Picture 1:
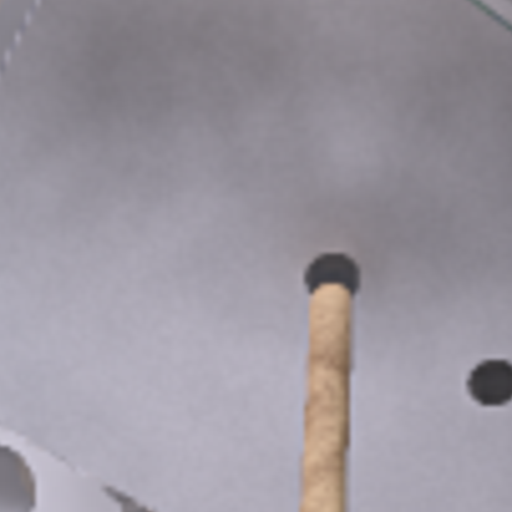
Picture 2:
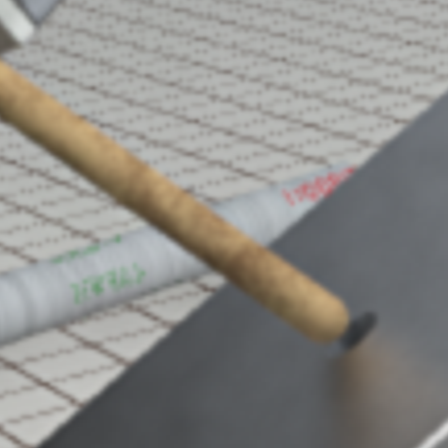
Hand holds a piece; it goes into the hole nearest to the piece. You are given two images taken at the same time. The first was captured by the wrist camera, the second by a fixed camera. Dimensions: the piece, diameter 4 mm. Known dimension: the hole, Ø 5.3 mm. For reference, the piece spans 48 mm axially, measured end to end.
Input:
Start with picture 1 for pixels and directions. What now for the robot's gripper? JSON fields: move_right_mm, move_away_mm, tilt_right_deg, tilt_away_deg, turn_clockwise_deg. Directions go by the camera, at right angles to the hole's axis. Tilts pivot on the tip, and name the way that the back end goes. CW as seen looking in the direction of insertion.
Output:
{"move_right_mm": 0.0, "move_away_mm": -0.9, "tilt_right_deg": -1, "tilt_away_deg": -25, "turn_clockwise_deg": 0}
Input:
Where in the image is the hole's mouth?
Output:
[332, 278]
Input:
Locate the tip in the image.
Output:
[332, 289]
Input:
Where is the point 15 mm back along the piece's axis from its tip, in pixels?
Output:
[326, 421]
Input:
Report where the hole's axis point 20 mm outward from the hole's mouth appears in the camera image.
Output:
[326, 384]
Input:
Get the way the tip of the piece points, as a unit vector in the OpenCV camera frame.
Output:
[0.04, -0.89, 0.45]
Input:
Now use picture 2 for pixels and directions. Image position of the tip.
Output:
[342, 333]
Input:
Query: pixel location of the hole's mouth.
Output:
[352, 334]
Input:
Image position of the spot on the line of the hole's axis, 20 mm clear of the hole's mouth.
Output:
[199, 158]
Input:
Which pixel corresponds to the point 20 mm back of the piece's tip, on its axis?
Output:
[145, 192]
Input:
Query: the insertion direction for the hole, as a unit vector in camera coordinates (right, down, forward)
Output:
[0.62, 0.73, 0.28]
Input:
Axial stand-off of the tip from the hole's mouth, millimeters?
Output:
0.4 mm
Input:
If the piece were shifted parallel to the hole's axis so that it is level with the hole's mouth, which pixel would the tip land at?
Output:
[345, 336]
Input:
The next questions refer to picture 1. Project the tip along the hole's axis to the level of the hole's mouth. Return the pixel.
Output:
[332, 287]
